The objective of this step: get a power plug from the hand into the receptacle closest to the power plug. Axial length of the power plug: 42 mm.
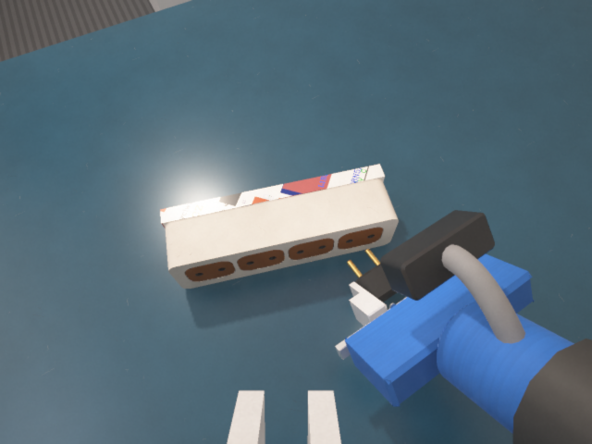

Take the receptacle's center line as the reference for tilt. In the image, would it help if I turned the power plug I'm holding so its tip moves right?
Yes
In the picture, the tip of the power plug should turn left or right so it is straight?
right
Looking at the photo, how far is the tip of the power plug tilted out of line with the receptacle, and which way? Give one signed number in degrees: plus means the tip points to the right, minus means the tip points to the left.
-19.4°
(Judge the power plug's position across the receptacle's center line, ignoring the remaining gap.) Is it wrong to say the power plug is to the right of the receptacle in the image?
Yes
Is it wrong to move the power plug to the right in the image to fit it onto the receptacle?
No
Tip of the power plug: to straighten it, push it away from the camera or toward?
Away
